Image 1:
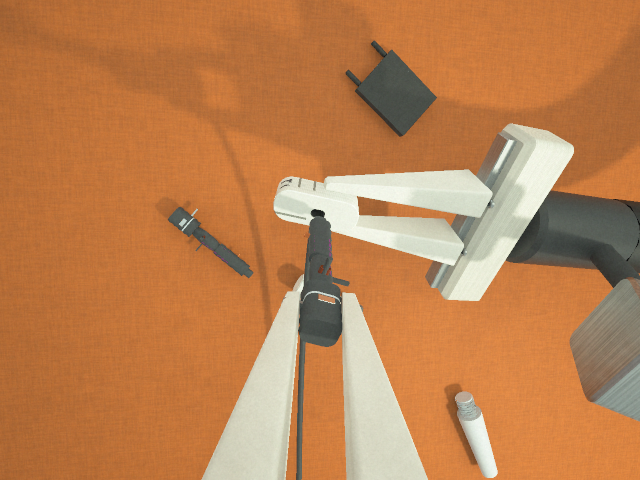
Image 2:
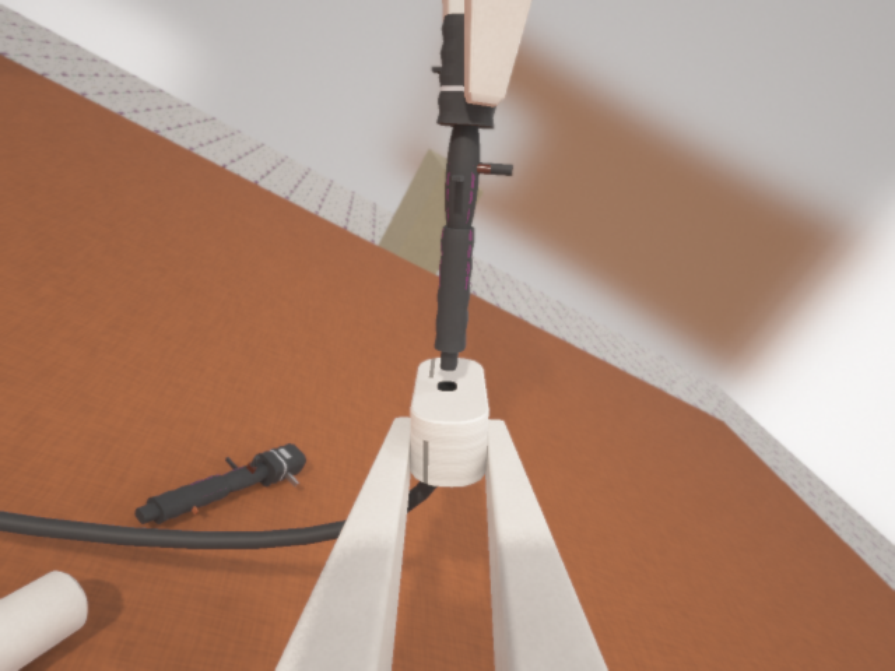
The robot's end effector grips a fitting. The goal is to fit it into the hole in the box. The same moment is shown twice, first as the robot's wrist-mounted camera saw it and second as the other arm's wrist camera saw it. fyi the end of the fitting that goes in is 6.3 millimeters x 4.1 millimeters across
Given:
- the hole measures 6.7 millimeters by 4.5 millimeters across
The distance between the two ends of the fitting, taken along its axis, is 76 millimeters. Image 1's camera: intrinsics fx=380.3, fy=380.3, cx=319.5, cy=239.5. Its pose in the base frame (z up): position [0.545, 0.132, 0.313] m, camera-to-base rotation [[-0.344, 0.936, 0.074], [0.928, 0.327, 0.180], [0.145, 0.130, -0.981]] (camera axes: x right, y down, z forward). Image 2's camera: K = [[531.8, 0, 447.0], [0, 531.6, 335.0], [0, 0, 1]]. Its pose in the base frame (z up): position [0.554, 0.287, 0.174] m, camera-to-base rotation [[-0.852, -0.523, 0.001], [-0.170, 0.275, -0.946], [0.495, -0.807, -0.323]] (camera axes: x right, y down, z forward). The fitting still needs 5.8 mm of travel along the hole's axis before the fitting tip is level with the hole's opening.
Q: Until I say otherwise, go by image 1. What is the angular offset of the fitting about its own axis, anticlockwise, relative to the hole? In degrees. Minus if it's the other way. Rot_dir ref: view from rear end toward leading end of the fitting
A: -6.8

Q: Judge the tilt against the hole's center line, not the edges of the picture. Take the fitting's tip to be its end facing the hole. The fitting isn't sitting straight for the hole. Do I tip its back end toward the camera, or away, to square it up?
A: Away

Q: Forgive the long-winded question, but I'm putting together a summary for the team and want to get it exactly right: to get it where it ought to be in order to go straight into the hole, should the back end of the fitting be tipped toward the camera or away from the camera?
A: Away

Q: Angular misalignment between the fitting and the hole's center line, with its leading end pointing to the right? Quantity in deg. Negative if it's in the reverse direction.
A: -2.2

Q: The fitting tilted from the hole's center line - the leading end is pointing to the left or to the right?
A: left

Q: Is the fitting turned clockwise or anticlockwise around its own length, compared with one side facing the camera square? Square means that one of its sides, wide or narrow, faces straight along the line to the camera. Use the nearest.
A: clockwise

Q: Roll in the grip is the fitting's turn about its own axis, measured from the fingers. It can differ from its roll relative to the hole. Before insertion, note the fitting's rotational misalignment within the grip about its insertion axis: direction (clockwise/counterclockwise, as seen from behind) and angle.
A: Clockwise, 18.6°

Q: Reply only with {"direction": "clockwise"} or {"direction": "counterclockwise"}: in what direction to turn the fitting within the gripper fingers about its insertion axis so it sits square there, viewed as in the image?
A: {"direction": "counterclockwise"}

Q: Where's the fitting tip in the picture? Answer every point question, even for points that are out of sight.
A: (320, 219)

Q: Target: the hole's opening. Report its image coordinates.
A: (317, 213)

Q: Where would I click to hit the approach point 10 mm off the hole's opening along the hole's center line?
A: (316, 224)

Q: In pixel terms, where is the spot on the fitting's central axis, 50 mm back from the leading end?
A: (320, 283)

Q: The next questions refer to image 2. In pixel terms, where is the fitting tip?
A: (448, 366)

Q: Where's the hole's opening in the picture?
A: (447, 386)

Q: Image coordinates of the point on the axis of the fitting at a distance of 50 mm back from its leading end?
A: (463, 156)

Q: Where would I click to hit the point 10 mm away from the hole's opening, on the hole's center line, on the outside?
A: (447, 349)

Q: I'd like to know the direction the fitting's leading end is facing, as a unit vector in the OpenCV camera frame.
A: [-0.07, 0.95, 0.31]

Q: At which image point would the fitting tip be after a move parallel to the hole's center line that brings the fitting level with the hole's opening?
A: (448, 388)

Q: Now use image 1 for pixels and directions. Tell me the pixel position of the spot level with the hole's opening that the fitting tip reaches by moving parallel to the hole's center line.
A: (320, 214)
